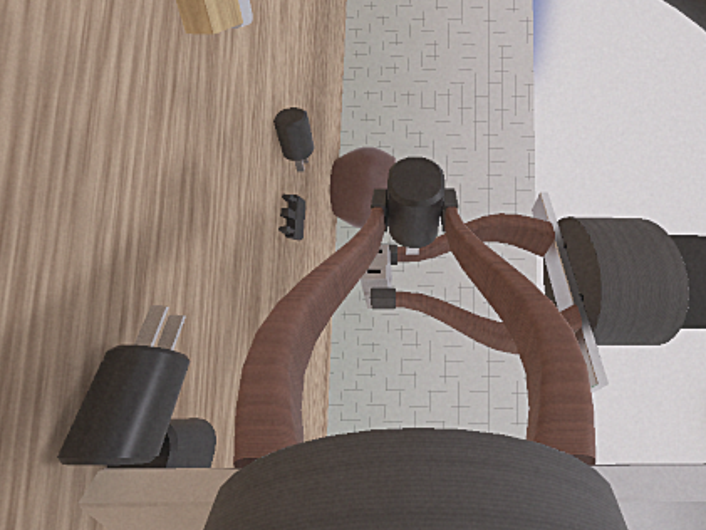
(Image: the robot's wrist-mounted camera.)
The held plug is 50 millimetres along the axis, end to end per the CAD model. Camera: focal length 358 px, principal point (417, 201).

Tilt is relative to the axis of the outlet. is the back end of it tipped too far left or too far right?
right

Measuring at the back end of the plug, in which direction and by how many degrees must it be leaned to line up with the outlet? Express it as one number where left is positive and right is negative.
+2.5°

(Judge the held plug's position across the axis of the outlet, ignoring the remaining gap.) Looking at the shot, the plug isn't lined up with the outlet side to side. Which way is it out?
Right

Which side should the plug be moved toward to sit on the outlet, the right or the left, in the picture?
left
